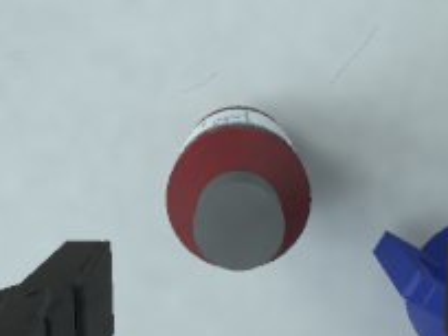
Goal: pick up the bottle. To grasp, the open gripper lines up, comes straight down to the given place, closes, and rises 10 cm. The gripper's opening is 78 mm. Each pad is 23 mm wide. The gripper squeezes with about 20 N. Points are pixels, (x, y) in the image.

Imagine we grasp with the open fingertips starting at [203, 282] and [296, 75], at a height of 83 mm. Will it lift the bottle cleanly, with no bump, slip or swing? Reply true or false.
true
